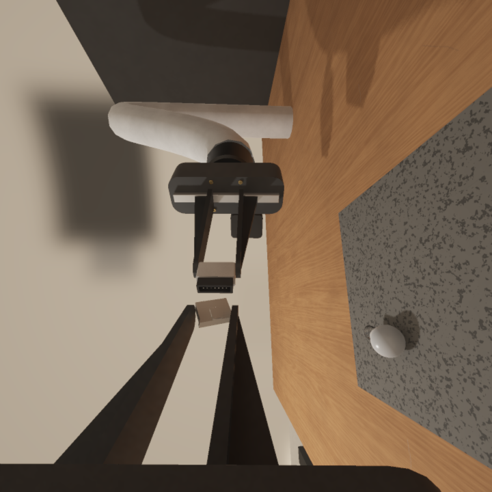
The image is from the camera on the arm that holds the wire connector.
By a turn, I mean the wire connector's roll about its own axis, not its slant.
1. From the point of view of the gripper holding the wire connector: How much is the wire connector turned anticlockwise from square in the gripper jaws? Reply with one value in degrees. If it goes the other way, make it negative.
-14
